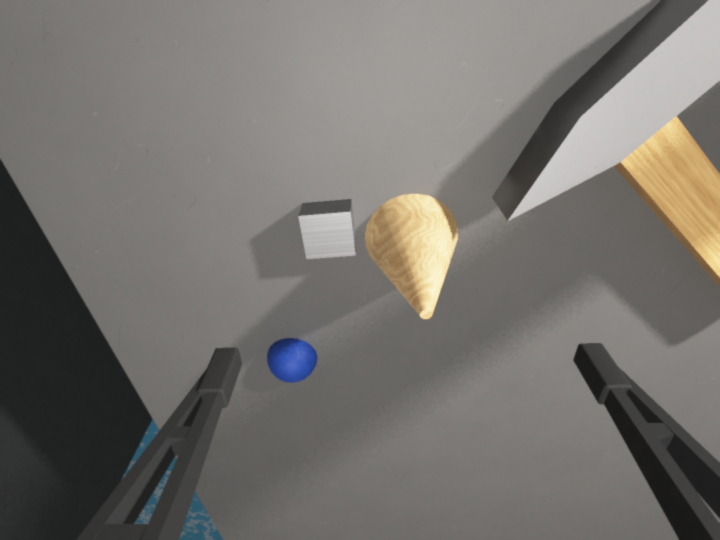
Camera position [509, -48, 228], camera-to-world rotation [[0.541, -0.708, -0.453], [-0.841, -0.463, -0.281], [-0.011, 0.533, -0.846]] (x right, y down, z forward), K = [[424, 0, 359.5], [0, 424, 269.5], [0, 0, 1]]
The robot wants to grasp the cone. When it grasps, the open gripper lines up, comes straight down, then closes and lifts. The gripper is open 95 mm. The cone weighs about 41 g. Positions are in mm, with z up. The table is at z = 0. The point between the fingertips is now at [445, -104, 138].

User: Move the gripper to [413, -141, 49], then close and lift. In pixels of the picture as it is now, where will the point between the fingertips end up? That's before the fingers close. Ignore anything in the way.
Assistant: [413, 301]

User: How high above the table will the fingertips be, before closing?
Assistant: 49 mm

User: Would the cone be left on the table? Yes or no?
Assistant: Yes
